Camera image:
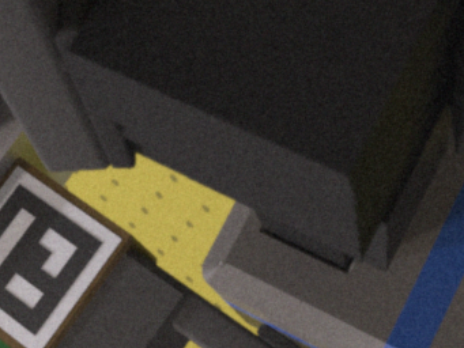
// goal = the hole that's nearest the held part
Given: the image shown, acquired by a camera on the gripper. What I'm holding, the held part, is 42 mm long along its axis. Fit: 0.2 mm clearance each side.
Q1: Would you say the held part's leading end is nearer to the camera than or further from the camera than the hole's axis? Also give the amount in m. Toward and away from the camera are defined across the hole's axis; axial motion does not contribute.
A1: 0.000 m

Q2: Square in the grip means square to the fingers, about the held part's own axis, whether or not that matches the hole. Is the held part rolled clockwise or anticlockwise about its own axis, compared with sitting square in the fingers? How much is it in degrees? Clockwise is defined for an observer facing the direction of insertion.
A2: 29 degrees clockwise

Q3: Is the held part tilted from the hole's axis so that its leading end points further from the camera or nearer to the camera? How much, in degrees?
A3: 0 degrees

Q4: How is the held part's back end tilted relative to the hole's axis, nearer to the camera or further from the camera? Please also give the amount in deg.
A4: 0 degrees

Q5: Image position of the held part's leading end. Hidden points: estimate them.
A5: (324, 209)

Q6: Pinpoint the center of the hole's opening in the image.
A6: (325, 209)

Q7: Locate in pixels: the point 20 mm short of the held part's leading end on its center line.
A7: (307, 136)

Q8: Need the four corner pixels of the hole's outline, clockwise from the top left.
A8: (304, 149), (389, 187), (347, 271), (262, 230)

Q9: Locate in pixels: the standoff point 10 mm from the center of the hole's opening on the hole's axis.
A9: (318, 177)

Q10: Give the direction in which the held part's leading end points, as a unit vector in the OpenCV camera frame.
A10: [0.19, 0.29, 0.94]

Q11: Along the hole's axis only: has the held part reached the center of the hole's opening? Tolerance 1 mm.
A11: Yes

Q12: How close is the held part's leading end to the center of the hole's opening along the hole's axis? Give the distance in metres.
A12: 0.000 m

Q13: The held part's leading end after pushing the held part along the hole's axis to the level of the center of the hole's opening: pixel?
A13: (324, 210)
